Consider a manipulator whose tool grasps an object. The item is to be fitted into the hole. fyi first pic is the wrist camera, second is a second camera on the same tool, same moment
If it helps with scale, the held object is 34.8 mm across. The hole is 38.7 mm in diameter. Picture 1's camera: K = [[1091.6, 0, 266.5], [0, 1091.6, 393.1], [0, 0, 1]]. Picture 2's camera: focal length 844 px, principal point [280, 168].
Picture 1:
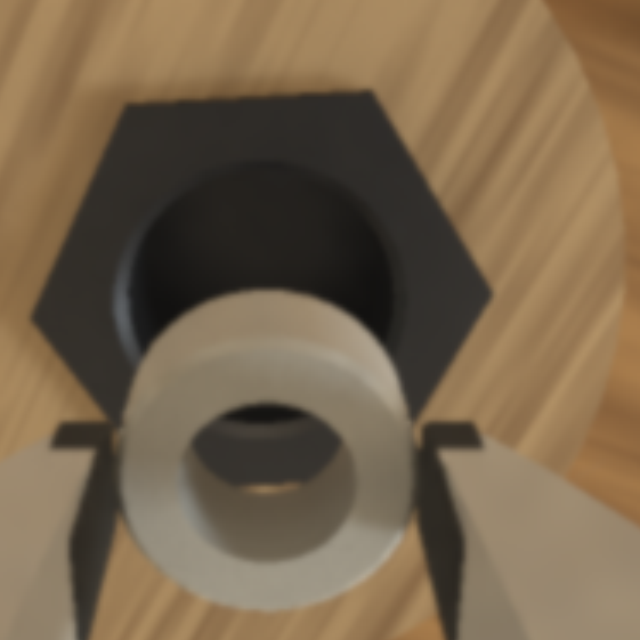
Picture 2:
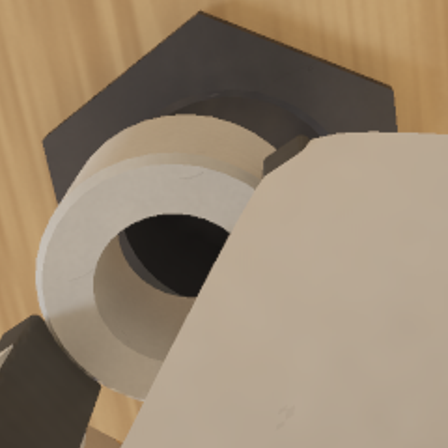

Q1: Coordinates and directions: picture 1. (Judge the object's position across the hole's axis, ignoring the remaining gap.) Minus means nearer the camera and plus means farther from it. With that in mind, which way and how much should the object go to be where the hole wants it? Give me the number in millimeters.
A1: -7.7 mm

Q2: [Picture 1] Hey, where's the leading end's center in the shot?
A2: [266, 421]

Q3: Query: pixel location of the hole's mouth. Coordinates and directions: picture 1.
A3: [260, 306]

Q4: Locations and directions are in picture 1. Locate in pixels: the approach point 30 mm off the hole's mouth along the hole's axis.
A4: [259, 387]

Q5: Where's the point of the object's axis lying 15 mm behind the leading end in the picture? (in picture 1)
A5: [266, 476]

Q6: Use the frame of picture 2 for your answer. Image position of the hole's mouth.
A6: [232, 210]

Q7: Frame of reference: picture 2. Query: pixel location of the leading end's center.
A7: [189, 233]

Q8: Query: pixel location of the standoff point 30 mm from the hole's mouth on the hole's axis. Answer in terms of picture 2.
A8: [224, 293]

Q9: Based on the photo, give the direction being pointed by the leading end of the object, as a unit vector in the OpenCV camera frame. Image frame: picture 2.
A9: [-0.01, -0.33, 0.94]

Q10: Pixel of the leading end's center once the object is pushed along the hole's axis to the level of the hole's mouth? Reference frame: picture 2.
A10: [202, 178]

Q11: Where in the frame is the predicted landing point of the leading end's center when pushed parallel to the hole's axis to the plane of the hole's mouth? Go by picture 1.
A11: [266, 356]

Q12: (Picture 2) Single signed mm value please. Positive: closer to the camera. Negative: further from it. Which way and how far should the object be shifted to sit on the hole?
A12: -4.9

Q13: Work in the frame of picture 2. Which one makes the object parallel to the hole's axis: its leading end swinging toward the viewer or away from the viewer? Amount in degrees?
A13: 0 deg
